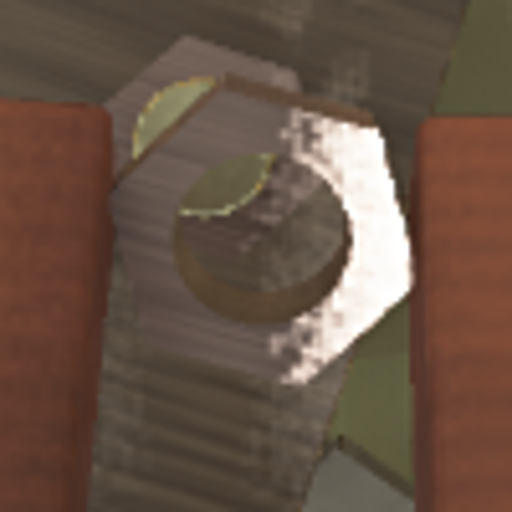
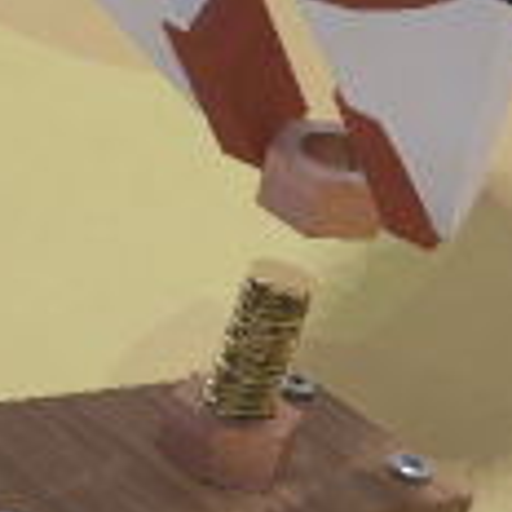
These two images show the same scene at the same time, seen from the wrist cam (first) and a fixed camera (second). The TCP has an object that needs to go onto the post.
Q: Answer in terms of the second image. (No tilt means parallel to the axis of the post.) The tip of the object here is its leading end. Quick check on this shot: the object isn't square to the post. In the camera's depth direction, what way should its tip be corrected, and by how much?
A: Toward the camera, 8.5°
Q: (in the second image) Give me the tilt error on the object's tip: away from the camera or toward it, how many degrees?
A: Away from the camera, 8.5°
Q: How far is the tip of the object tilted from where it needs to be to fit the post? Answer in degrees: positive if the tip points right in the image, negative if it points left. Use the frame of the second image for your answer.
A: +4.1°
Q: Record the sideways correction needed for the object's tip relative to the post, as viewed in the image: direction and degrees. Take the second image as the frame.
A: Left, 4.1°
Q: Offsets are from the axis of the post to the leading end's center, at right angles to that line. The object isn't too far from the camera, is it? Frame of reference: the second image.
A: No, it isn't.
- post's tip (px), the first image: (202, 147)
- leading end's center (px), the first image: (262, 212)
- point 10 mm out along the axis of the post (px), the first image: (197, 147)
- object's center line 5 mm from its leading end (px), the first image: (262, 232)
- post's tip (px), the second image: (283, 274)
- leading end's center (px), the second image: (323, 209)
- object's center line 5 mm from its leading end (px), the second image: (334, 166)
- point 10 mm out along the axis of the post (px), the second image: (313, 187)
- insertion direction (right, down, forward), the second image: [-0.33, 0.93, 0.16]
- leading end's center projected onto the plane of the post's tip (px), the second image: (294, 292)
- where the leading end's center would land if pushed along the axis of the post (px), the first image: (261, 207)
